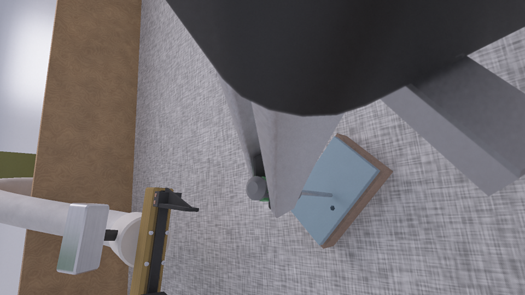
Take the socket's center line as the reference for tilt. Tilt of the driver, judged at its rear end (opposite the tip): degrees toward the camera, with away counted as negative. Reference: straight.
13°

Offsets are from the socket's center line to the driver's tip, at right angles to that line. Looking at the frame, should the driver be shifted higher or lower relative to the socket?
Lower
